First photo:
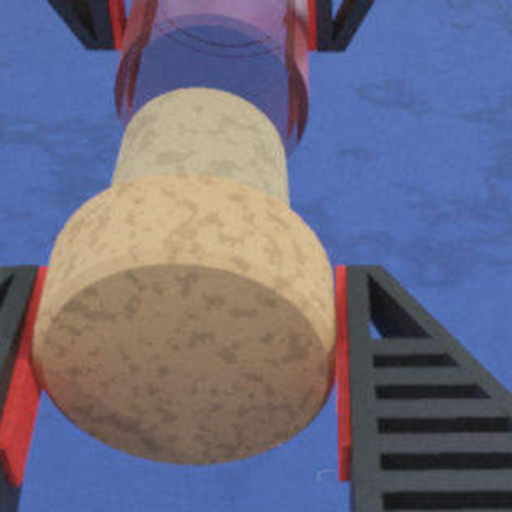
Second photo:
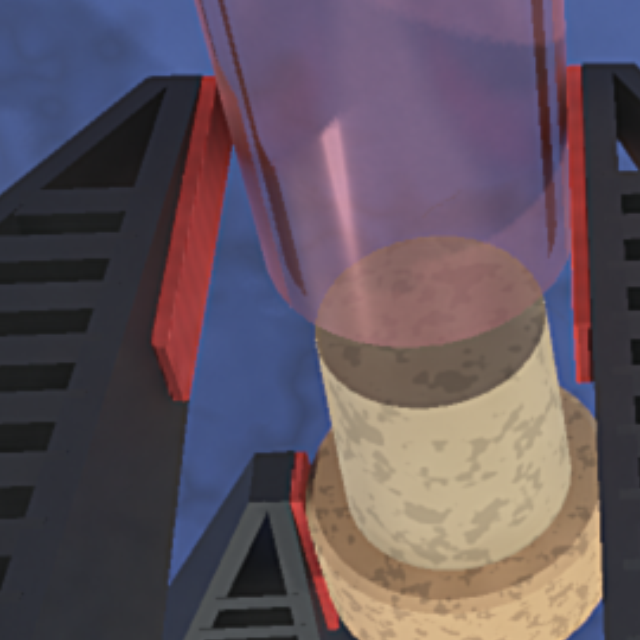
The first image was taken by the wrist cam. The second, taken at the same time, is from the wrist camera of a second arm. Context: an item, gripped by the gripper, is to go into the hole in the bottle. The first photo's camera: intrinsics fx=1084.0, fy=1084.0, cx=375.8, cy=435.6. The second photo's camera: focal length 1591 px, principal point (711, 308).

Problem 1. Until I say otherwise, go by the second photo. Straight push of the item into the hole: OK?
Yes. It's lined up and straight, so guide it straight in.
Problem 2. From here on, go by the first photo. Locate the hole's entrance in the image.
(212, 104)
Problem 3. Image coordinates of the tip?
(204, 161)
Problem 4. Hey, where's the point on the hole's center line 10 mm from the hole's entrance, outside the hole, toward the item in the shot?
(208, 148)
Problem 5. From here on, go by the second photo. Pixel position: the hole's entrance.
(420, 227)
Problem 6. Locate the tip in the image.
(431, 318)
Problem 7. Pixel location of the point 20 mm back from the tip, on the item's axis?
(454, 450)
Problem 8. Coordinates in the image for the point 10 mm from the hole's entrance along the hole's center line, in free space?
(432, 306)
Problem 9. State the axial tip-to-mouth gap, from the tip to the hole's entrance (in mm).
12 mm
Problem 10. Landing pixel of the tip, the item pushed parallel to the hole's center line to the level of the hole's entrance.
(416, 224)
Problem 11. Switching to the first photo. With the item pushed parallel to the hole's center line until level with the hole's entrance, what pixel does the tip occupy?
(209, 107)
